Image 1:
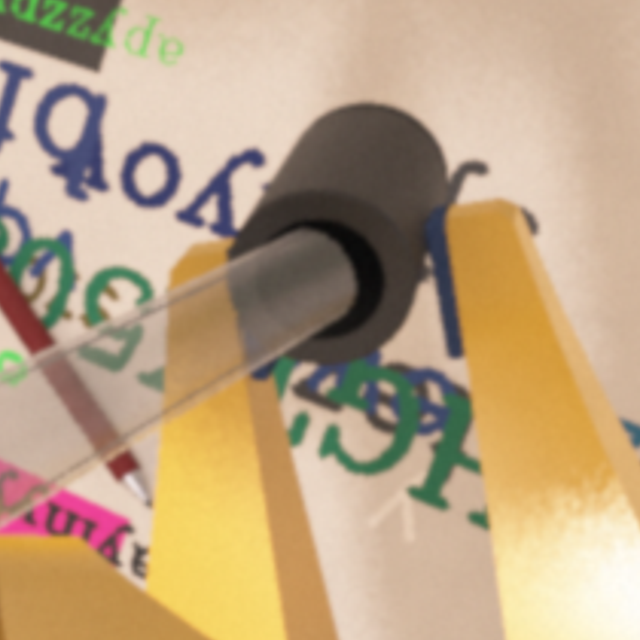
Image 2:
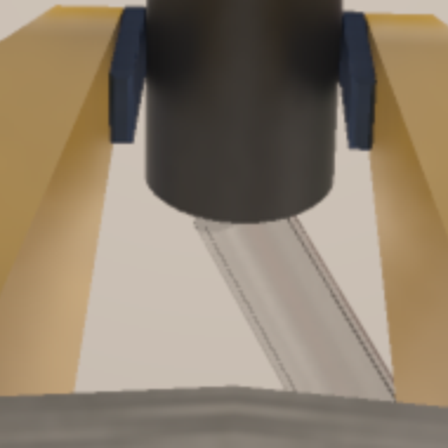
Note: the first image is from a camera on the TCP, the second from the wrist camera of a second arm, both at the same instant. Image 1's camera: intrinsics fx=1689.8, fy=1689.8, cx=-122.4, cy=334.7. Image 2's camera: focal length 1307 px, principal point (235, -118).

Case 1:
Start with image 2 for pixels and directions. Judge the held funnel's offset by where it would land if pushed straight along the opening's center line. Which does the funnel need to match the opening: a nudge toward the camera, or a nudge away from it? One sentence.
It needs a nudge toward the camera.
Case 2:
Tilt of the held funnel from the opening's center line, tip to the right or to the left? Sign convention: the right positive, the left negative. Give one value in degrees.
-29
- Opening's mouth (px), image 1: (319, 279)
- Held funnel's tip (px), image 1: (314, 275)
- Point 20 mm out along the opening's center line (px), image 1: (285, 352)
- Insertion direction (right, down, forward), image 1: [0.37, -0.35, 0.86]
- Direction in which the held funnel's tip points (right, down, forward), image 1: [0.76, -0.36, 0.54]
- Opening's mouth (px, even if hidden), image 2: (239, 177)
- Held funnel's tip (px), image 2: (234, 202)
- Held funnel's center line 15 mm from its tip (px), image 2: (302, 320)
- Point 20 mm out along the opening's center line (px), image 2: (233, 356)
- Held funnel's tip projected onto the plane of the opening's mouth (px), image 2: (235, 169)
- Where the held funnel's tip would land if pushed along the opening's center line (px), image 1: (320, 263)
